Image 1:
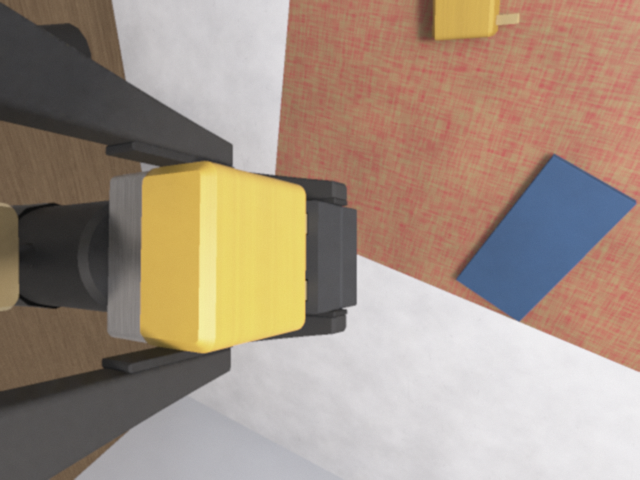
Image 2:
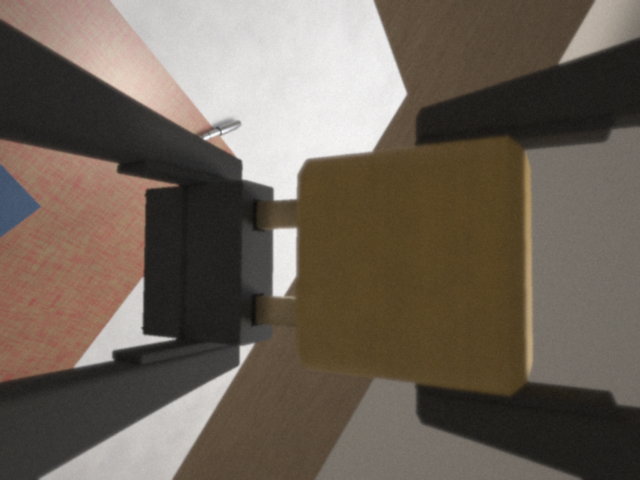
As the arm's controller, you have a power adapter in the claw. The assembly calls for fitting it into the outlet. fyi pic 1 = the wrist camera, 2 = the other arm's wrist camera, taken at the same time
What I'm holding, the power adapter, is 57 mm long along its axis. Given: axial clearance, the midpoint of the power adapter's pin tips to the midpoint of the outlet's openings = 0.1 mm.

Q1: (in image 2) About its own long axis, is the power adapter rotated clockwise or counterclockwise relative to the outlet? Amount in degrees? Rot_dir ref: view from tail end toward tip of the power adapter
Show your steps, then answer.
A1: Across its tip, its midline runs from x=259, y=322 to x=260, y=202
Matched to the outlet, that would run from x=259, y=322 to x=260, y=202
So it's rolled about 0°
Final answer: 0°

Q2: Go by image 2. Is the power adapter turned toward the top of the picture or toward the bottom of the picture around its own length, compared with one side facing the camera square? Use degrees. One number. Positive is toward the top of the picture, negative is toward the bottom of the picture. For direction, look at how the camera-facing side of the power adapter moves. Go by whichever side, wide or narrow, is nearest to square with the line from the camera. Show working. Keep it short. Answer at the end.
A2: Across its tip, its midline runs from x=259, y=322 to x=260, y=202
Square to the camera, that would run from x=259, y=322 to x=260, y=202
So it's rolled about 0°
Final answer: 0

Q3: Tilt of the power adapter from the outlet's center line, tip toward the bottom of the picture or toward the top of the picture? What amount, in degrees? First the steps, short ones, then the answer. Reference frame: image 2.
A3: Tip at x=260, y=262
50 mm back along its center line: x=484, y=264
If it were straight, that would be at x=484, y=264
The difference has a component of 0.0 px toward the top of the picture
At about 5.41 px/mm, that's 0.0 / 5.41 = 0.0 mm
Its tail end leans asin(0.0 / 50) = 0° that way
Final answer: 0°
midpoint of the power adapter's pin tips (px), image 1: x=302, y=257
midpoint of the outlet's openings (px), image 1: x=301, y=257
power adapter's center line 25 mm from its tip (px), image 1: x=256, y=256
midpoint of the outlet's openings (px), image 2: x=258, y=262
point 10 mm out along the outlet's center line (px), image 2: x=295, y=262
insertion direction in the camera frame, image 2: [-0.89, 0.01, 0.46]
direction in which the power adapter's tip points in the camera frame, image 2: [-0.89, 0.01, 0.46]
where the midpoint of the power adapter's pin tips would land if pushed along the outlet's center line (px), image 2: x=259, y=262
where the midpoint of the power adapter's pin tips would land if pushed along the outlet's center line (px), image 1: x=302, y=257
